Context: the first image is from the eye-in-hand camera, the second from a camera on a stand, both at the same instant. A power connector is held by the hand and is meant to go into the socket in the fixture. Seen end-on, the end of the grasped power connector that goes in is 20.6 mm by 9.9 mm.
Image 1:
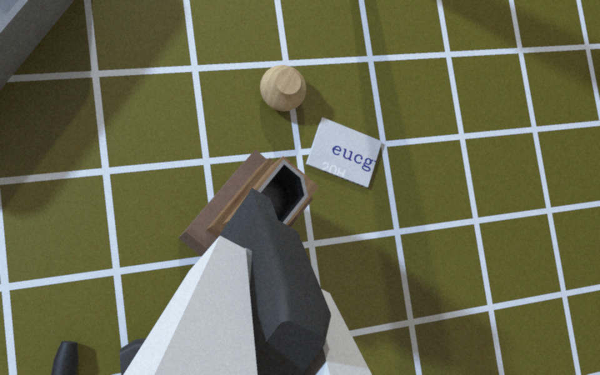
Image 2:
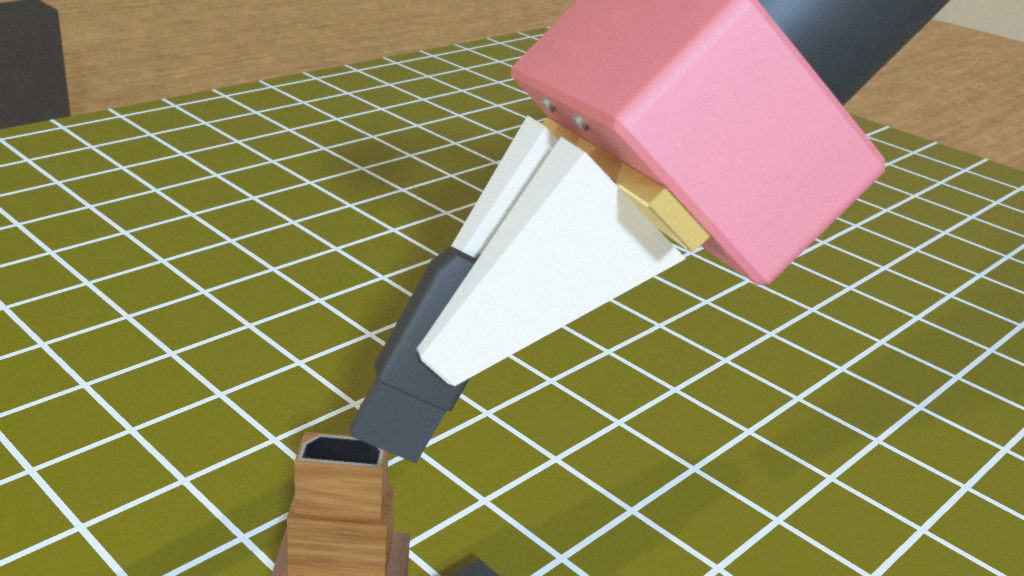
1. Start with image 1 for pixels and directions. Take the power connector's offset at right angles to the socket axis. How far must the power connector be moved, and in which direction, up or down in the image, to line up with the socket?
7 mm up

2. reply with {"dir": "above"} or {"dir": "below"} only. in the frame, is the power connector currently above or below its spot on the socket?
{"dir": "below"}

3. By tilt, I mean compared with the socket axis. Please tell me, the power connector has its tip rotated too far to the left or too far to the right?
Too far to the right.

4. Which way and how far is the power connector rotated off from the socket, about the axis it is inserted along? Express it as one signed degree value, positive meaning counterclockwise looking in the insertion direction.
+10°

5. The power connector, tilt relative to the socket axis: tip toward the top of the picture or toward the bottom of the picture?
Up

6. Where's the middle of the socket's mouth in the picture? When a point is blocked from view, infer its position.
[275, 203]

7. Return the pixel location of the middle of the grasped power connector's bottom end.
[246, 225]

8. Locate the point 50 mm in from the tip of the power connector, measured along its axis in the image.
[272, 338]

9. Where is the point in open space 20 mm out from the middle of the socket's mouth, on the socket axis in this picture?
[291, 195]

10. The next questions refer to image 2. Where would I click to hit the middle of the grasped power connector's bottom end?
[381, 442]

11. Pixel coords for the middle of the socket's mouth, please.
[342, 450]

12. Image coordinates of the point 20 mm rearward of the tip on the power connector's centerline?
[415, 382]

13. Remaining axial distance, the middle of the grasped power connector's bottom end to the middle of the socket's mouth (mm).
6 mm

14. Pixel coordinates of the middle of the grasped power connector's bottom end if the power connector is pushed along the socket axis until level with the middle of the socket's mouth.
[381, 459]

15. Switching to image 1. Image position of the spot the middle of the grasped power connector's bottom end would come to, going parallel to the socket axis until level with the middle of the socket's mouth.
[242, 227]

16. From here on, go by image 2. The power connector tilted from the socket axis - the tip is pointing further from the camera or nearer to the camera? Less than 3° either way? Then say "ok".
Nearer

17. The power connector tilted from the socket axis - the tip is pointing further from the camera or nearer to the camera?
Nearer
